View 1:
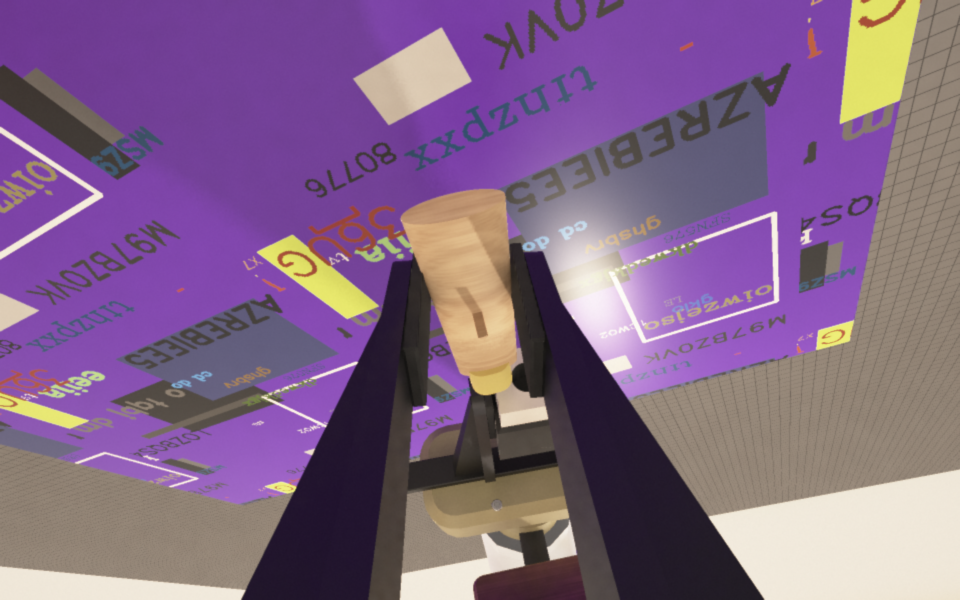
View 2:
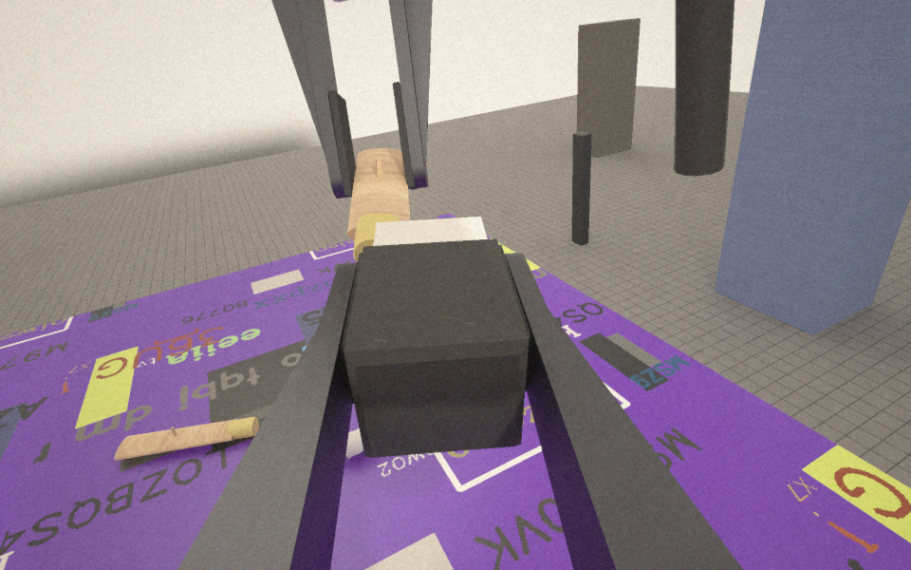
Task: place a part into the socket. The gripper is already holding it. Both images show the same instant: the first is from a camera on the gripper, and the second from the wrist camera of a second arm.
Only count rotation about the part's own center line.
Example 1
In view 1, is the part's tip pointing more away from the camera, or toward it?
Away

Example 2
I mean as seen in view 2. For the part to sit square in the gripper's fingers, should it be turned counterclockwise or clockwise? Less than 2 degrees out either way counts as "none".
Counterclockwise

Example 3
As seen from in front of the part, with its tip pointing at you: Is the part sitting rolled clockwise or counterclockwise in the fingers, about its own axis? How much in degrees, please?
8 degrees clockwise
